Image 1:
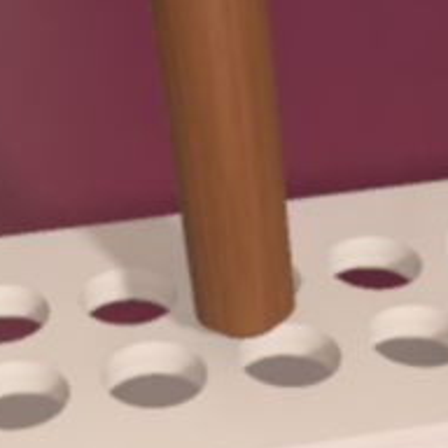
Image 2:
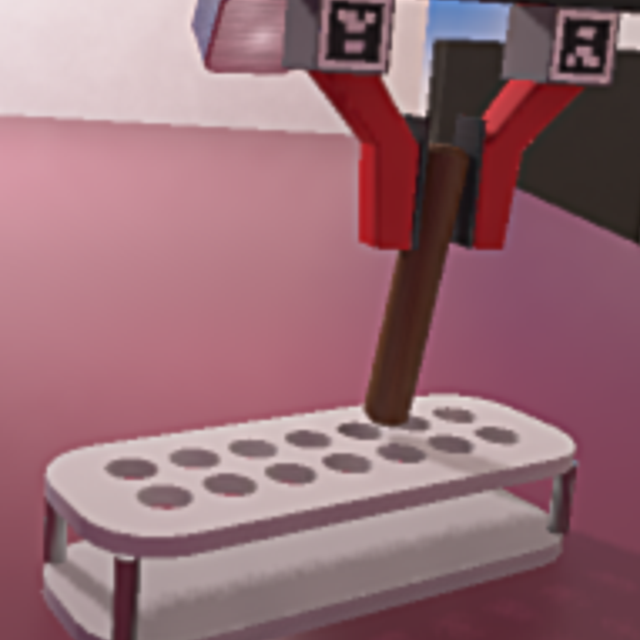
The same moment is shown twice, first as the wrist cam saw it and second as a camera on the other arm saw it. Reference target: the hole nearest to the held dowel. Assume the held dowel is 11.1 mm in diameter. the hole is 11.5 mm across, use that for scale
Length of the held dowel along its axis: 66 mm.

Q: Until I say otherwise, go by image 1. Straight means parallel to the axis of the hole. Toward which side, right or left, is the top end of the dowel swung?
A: left
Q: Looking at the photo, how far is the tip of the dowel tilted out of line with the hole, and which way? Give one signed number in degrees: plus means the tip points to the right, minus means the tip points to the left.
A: 7°
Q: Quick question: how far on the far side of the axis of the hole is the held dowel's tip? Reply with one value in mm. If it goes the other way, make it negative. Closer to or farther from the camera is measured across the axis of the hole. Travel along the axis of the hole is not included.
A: 2.2
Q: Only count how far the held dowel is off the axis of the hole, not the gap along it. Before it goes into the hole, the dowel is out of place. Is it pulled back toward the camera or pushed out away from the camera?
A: Pushed out
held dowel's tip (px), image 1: [246, 318]
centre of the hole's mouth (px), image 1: [288, 354]
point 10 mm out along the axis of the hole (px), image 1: [292, 279]
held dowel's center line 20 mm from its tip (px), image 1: [226, 156]
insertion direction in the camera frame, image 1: [0.01, 0.79, 0.61]
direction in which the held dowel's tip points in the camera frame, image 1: [0.13, 0.80, 0.58]
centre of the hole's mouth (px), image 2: [360, 430]
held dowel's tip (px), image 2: [384, 421]
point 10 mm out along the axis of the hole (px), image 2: [364, 391]
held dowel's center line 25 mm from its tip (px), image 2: [406, 321]
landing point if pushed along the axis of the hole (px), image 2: [382, 433]
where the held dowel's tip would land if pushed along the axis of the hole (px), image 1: [246, 340]
